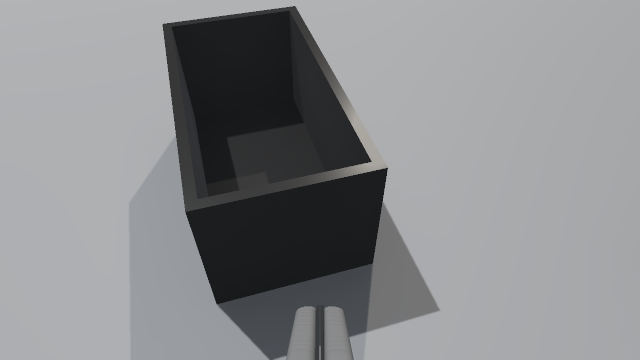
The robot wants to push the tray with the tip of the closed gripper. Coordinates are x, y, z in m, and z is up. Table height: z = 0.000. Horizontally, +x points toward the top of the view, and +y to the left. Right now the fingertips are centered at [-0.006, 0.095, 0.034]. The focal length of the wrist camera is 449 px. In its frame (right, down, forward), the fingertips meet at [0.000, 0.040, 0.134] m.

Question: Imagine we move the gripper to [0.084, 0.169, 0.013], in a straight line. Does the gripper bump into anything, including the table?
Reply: Yes.

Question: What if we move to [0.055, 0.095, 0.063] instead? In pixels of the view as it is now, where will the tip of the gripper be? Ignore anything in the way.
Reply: [320, 107]

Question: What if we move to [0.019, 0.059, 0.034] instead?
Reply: [425, 243]

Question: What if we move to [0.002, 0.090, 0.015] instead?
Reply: [333, 316]

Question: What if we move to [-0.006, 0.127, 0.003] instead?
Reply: [225, 356]

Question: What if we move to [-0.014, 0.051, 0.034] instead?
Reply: [472, 339]
